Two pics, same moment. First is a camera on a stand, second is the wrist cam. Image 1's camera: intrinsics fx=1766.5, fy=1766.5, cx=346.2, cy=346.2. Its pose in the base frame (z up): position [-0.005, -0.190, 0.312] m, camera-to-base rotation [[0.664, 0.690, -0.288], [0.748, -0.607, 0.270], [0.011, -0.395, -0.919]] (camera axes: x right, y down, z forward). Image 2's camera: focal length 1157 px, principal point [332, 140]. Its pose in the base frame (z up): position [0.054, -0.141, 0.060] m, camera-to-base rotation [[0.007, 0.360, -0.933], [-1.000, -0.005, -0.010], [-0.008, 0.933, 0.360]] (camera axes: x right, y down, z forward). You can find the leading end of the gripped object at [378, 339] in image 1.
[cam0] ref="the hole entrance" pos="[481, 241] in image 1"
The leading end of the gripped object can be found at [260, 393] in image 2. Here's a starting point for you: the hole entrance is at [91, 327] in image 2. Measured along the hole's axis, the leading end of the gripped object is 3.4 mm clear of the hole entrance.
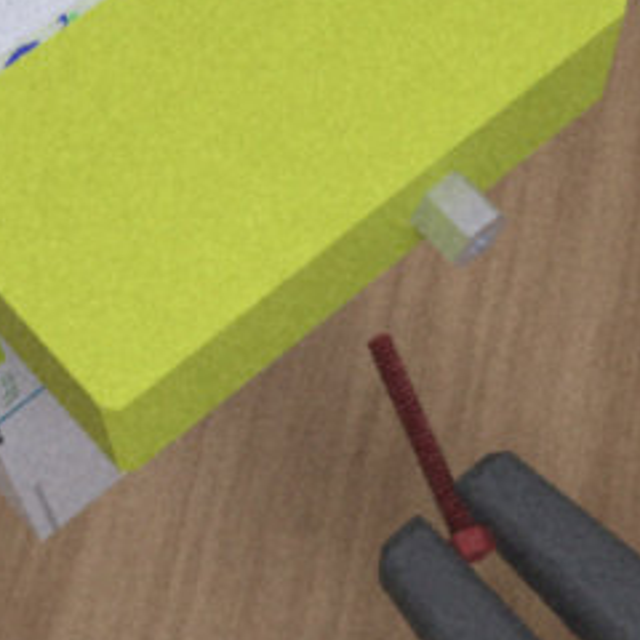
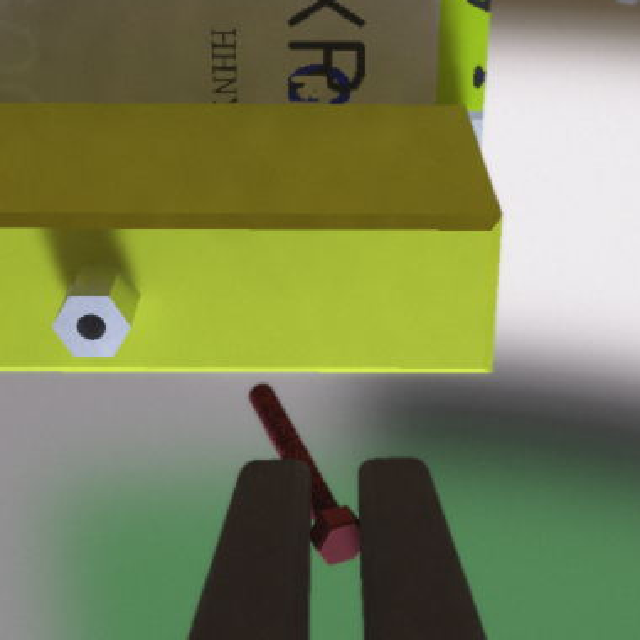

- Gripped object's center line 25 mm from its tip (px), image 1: [468, 543]
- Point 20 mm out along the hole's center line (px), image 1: [602, 360]
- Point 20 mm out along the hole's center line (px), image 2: [53, 430]
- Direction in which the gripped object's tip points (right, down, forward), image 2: [-0.35, -0.34, 0.87]
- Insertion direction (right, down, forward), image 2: [-0.01, -0.36, 0.93]
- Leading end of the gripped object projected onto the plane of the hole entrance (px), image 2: [261, 377]
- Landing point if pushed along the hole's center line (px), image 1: [358, 318]
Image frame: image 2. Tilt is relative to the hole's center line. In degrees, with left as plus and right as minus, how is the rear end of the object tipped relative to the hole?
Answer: -19°
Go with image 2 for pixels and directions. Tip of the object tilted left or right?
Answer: Left
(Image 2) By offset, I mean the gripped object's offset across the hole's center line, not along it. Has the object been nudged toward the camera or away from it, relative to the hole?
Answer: Away from it
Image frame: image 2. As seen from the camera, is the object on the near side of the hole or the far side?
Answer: far
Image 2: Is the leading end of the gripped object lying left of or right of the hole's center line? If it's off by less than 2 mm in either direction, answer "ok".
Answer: Right
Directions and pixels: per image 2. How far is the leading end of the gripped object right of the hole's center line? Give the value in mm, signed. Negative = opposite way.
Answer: 20.5
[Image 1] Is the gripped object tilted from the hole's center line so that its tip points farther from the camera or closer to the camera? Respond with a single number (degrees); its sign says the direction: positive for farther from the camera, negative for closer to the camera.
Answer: 7
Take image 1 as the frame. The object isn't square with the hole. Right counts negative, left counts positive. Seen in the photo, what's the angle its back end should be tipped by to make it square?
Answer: -19°
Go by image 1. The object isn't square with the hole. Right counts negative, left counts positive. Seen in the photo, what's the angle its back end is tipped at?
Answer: 19°
